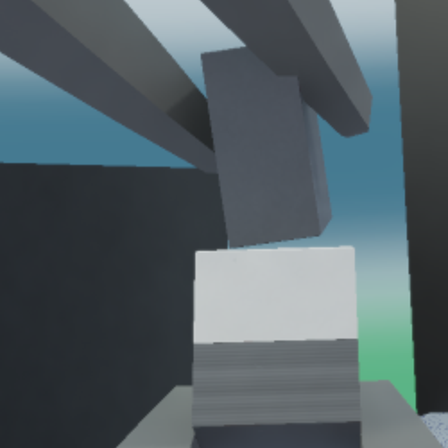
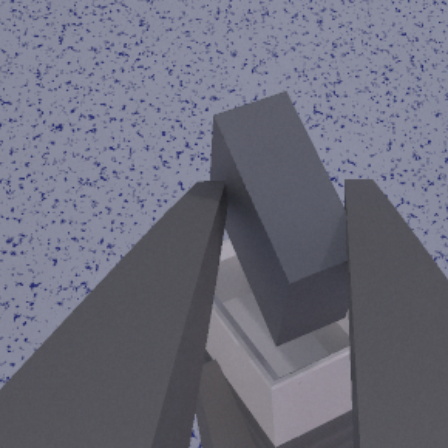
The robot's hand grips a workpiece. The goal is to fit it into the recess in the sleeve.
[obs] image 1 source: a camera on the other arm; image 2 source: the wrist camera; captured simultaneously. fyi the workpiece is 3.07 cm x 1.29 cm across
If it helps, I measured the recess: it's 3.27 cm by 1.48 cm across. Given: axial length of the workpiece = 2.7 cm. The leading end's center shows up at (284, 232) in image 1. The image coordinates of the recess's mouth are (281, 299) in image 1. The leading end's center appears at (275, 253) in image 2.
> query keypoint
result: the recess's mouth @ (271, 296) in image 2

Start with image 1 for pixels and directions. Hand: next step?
Swing the workpiece's tail end 8° right and 28° away from the camera, pivoting on its leading end. Roll it 5° counterclockwise, as seen from its tail end. Move the workpiece 1.2 mm away from the camera. Then guide it straight in.

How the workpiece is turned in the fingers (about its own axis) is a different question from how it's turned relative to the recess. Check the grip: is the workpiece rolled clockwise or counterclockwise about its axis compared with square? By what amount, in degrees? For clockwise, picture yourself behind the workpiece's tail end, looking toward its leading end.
24° counterclockwise
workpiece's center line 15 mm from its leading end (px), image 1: (270, 133)
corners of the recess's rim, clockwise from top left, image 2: (196, 262), (265, 234), (354, 333), (279, 368)
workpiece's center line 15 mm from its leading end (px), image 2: (281, 216)
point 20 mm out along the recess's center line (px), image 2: (265, 205)
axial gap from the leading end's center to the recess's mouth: 10.2 mm
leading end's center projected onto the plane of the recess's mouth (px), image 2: (278, 298)
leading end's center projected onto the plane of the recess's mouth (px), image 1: (285, 296)

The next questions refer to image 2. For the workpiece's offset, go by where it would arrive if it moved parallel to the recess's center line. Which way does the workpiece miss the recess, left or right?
right

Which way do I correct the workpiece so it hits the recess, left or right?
left
